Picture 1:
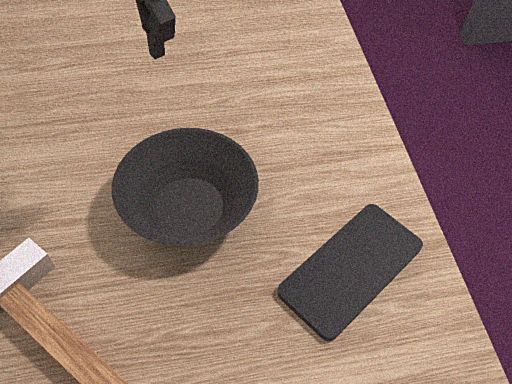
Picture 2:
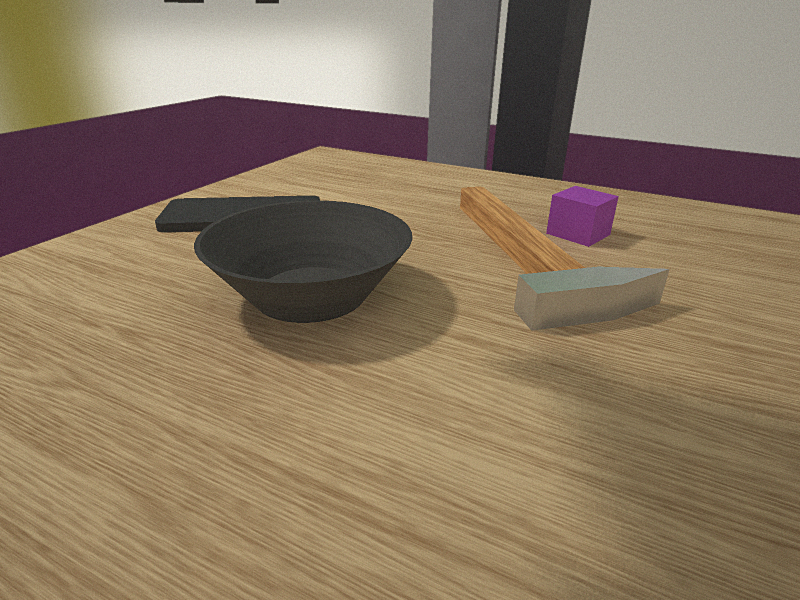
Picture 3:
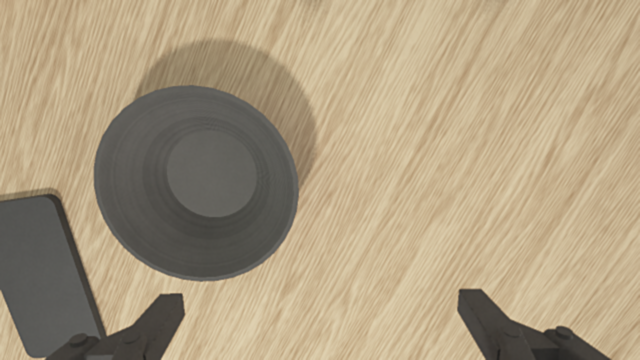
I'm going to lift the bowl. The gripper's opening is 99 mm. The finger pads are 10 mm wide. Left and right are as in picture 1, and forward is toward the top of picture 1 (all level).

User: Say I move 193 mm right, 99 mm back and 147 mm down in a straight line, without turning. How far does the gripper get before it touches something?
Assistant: All the way
